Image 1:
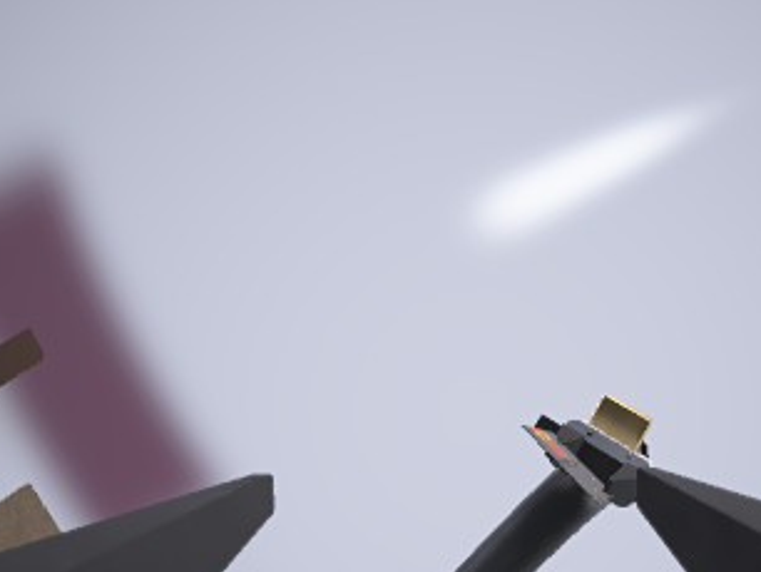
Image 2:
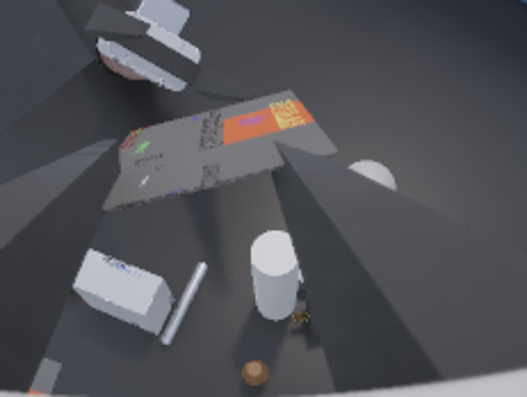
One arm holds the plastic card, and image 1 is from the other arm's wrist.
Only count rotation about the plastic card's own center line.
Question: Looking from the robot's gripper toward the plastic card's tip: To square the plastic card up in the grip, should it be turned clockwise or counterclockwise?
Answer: Clockwise
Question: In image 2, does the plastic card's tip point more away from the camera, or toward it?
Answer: Away
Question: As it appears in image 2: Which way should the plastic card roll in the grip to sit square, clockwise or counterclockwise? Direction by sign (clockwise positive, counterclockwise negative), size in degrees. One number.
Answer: +14
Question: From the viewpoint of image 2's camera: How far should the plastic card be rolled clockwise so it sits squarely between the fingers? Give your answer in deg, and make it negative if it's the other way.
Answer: +14
